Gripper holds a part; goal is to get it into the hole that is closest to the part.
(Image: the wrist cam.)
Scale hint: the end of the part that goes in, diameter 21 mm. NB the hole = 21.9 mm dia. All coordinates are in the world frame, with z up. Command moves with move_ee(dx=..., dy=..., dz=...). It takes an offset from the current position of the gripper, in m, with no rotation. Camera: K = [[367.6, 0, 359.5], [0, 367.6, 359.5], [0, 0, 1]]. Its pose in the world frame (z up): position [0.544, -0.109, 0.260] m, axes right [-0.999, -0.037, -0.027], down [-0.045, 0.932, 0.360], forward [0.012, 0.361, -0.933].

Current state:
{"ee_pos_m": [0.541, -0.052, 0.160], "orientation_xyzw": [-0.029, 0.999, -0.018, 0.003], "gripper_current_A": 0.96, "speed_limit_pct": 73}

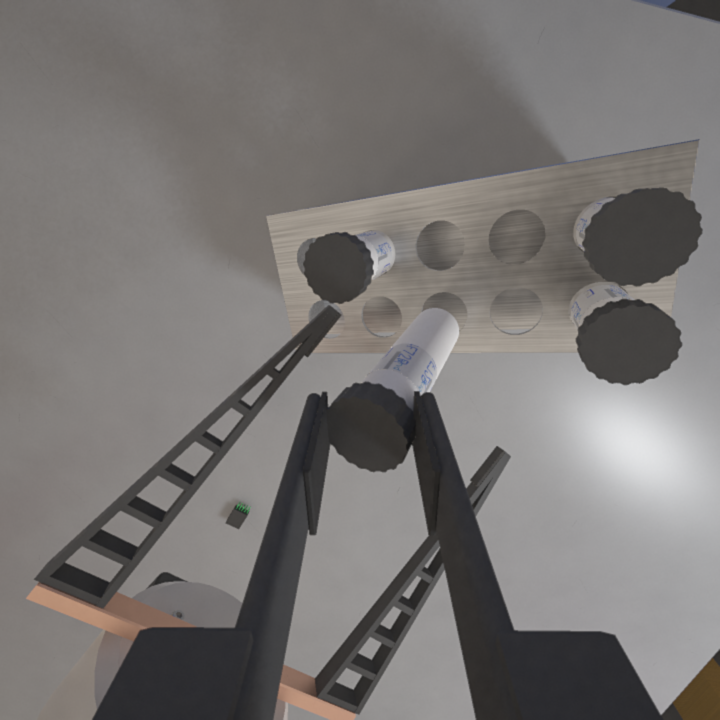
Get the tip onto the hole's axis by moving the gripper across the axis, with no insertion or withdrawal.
move_ee(dx=-0.001, dy=-0.004, dz=0.001)
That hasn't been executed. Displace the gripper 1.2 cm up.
move_ee(dx=0.000, dy=0.000, dz=0.012)
